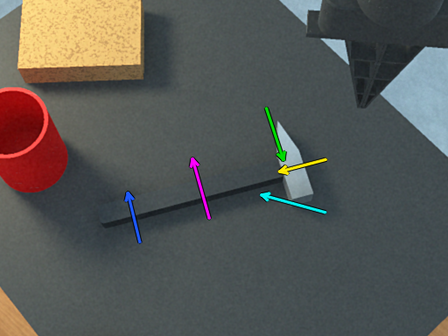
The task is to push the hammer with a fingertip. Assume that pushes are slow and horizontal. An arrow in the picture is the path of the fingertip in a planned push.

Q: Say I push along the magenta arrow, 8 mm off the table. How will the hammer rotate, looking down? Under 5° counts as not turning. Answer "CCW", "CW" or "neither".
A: CW
